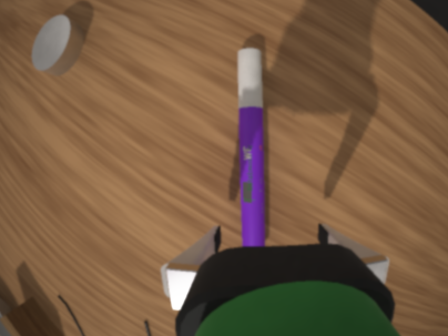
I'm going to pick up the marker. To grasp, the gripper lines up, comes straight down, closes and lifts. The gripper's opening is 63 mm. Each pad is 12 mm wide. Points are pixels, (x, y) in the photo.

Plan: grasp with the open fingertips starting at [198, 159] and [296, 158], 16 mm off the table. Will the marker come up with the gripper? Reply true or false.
false
